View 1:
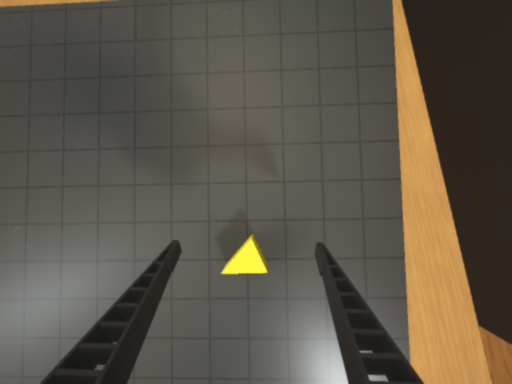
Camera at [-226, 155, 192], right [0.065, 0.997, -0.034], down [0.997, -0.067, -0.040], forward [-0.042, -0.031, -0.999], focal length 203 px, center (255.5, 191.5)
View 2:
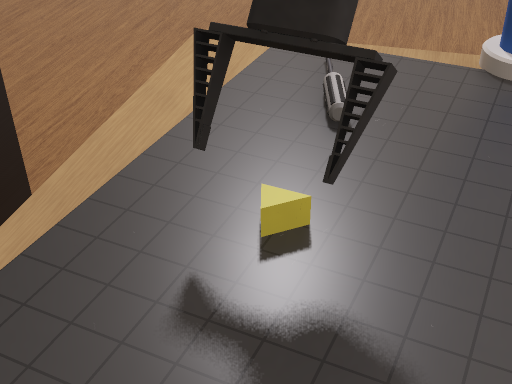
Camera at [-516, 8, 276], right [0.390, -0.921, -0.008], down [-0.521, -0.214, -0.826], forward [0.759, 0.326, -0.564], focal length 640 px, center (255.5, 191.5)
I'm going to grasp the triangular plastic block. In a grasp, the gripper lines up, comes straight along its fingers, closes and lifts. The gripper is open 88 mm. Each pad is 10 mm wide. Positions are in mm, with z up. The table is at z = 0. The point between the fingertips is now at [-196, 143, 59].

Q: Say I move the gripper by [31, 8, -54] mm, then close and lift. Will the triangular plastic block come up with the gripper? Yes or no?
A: Yes

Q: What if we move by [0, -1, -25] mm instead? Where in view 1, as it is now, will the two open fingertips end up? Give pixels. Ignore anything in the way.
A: [192, 238] and [305, 240]

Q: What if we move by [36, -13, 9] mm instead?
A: [157, 309] and [302, 313]

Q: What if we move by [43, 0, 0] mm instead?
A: [183, 312] and [320, 316]

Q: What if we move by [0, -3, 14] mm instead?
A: [165, 251] and [316, 253]
